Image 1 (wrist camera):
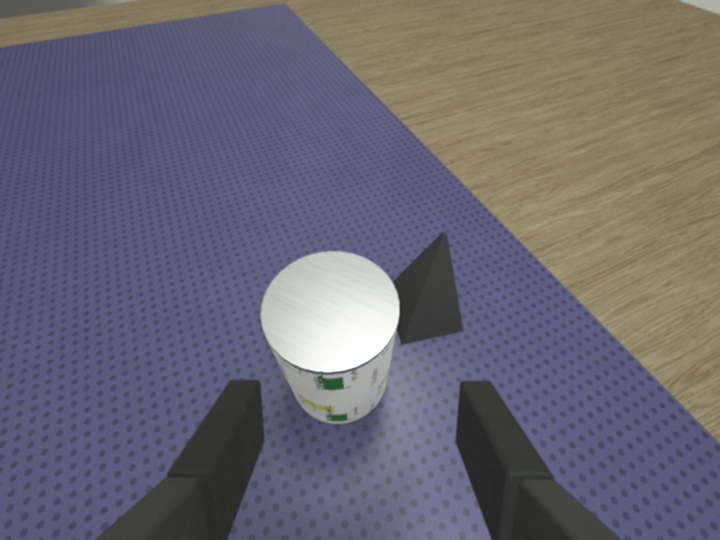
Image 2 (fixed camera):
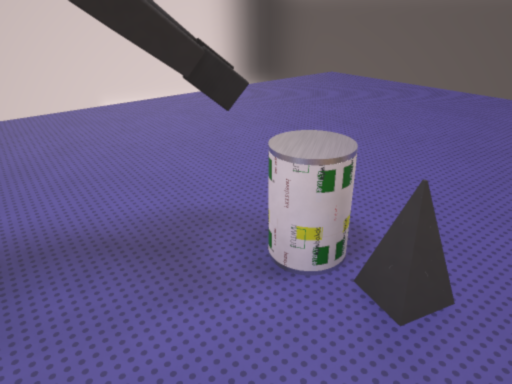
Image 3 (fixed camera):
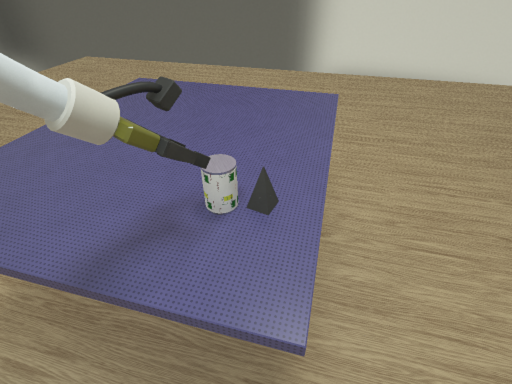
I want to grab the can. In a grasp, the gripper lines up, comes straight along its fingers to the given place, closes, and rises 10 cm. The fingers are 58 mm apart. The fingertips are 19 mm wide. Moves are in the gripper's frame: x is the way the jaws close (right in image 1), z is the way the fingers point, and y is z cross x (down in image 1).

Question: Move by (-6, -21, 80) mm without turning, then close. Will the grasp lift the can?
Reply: No

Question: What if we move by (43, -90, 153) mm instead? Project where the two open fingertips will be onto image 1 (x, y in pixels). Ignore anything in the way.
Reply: (381, 148) and (468, 149)

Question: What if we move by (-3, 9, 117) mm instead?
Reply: (309, 306) and (401, 307)

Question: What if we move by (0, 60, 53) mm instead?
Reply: (300, 449) and (419, 449)

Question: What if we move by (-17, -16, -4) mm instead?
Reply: (195, 370) and (404, 371)
